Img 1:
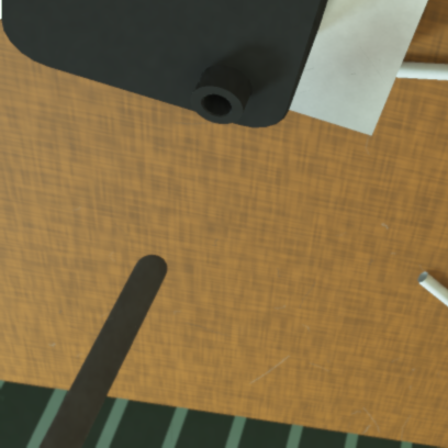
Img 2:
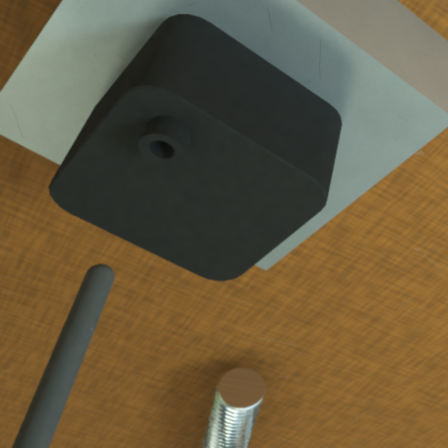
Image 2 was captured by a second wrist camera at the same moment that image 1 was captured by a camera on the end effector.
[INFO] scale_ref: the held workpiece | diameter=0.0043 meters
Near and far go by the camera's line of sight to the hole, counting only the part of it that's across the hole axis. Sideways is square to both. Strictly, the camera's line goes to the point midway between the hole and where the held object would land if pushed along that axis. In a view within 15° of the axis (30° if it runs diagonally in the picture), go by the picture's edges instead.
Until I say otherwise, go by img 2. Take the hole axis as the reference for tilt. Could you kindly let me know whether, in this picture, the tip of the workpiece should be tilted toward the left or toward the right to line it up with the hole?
The tip should be tilted toward the right.
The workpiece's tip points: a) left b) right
a
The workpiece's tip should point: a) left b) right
b
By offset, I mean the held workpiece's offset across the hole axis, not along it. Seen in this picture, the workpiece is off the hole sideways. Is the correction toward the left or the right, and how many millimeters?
Toward the right, 0.6 mm
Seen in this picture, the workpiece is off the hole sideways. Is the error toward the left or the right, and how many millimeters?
Toward the left, 0.6 mm
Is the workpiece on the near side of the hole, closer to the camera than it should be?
Yes
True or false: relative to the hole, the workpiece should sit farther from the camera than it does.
True
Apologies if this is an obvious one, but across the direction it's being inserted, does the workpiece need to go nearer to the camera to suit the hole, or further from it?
further
